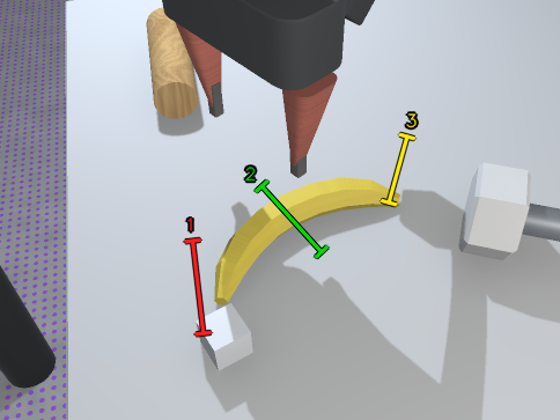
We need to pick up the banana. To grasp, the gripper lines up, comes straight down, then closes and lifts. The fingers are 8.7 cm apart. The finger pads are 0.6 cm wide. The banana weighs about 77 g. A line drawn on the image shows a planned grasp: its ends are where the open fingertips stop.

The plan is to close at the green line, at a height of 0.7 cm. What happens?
It's held firmly, and lifts cleanly.
